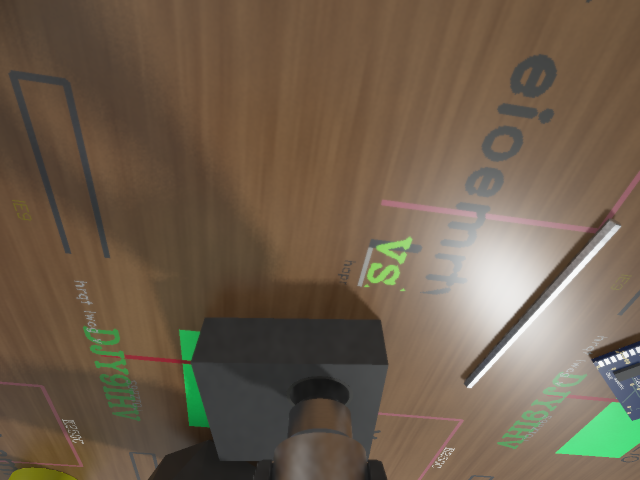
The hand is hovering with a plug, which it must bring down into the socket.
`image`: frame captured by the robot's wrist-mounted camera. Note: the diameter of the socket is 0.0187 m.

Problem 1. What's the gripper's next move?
It's lined up and straight, so guide it straight in.
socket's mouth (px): (319, 395)
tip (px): (319, 406)
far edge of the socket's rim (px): (319, 411)
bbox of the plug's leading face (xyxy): [298, 395, 341, 417]
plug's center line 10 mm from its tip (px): (319, 440)
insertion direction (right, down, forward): [0.00, -0.60, 0.80]
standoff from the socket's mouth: 3.7 mm
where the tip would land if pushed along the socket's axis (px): (319, 395)
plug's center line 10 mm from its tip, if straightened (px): (320, 440)
